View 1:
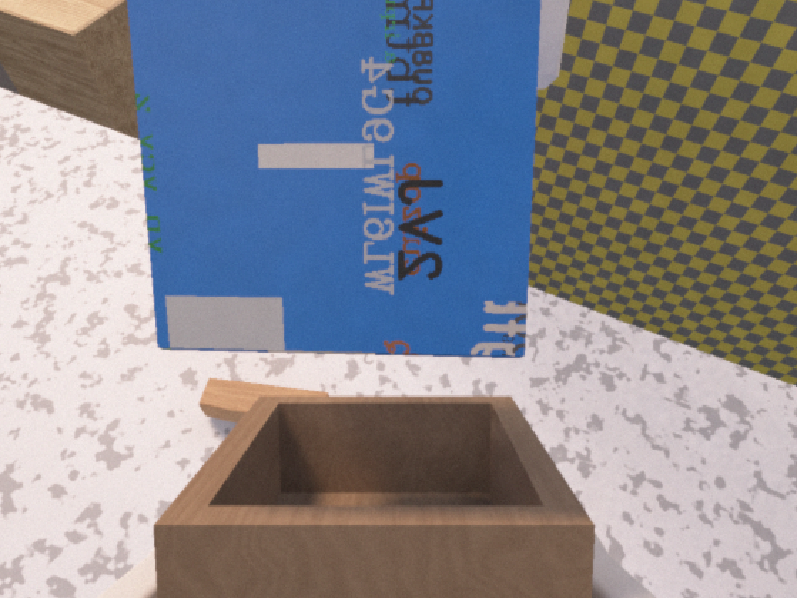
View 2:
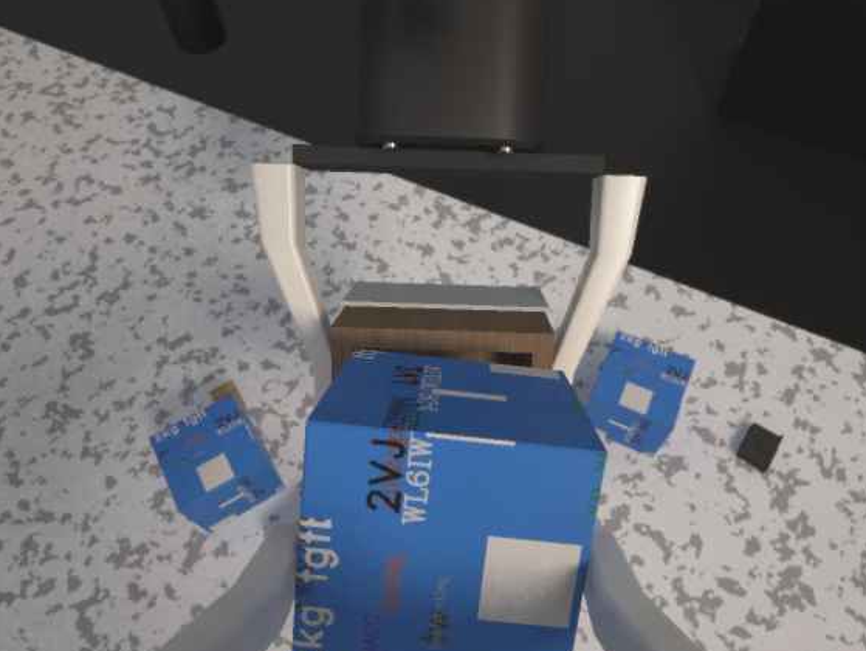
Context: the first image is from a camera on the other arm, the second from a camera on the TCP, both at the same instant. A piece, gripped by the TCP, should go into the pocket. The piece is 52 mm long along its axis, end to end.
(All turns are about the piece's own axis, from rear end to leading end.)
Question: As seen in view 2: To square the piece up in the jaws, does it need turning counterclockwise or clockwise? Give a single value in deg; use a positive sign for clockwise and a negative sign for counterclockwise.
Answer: -5
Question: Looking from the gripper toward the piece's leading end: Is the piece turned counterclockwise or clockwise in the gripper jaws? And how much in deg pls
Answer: Clockwise, 5°
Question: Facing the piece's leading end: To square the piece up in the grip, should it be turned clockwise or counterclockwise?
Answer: Clockwise
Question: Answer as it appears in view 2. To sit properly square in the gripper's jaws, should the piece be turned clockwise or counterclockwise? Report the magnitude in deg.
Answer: Counterclockwise, 5°
